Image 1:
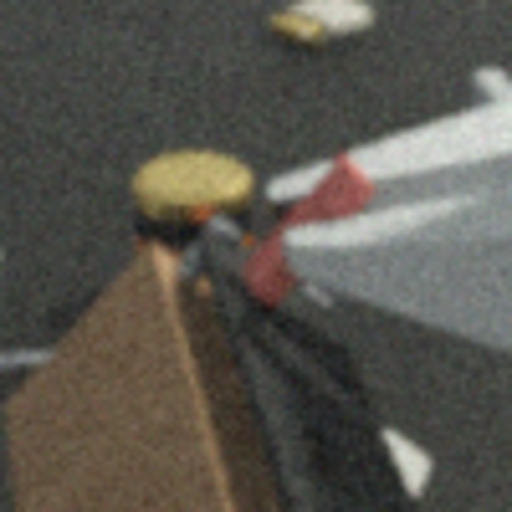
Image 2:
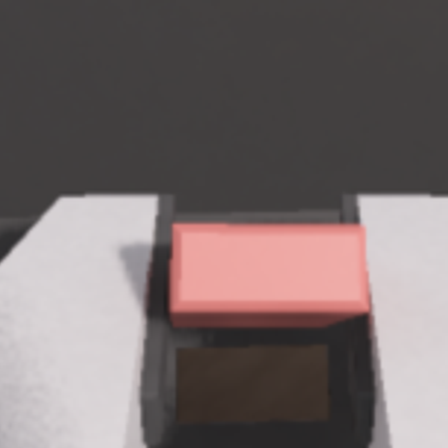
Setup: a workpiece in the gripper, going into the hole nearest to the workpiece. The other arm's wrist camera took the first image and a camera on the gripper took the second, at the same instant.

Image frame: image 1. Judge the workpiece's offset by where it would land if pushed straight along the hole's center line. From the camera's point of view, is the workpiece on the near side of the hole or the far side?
The near side.
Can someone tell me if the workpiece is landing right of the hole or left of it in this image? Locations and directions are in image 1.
It's landing left of it.
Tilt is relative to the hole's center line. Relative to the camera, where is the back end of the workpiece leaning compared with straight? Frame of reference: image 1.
Away from the camera
